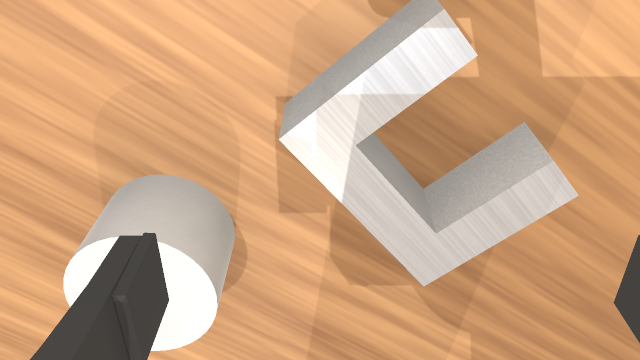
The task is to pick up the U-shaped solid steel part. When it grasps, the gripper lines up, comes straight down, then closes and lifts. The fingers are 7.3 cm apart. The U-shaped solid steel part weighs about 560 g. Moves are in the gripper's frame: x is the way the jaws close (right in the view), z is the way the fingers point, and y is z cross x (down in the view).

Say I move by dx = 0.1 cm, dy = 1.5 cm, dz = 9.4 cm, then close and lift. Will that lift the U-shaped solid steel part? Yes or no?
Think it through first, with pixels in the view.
Open fingertips: [249, 117] and [475, 116]
Their height above the table: 1.0 cm
Way in: clear.
The fingers overlap it by 1.8 cm from their tips.
Width at the pads: 3.3 cm
Once gripped, the pads press on it about 20° from head-on.
Weight: about 560 g
Center of mass: [411, 157], 3.0 cm horizontally from the middle of where it's gripped
The pads can hold that.
Answer: Yes

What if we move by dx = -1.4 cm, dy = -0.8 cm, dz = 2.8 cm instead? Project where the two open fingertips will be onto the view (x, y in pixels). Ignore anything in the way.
[122, 143] and [494, 143]
